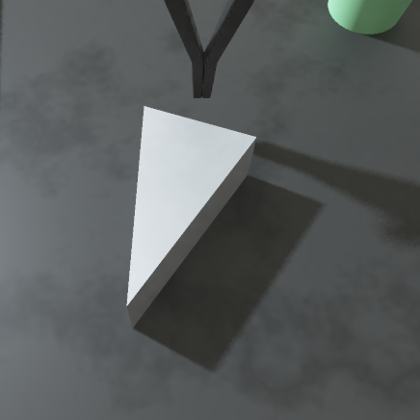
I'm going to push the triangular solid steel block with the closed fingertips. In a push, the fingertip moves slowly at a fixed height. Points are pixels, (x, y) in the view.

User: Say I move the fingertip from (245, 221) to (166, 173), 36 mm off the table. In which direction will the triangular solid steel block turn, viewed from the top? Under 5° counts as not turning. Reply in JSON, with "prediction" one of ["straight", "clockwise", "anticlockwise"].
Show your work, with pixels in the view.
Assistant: In the view, it goes mostly left.
The center of mass is at (177, 194). Projected to the push's height, it's at (177, 180).
The push's line passes through the center of mass.
Pushing left, through the center of mass, slides it with almost no turn.
Answer: {"prediction": "straight"}
